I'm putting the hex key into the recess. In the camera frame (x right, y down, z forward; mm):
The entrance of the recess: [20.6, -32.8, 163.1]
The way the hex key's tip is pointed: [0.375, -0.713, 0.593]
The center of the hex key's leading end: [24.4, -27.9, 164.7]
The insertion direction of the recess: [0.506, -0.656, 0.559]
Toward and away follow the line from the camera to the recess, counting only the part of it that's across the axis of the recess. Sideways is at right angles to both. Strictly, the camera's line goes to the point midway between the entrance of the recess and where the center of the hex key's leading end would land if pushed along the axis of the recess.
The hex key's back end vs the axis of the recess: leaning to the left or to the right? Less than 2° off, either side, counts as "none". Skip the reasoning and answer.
Right

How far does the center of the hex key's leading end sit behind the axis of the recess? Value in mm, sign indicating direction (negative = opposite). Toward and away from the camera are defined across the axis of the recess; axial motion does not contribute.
+2.2

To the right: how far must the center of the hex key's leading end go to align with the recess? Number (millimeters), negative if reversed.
-6.0
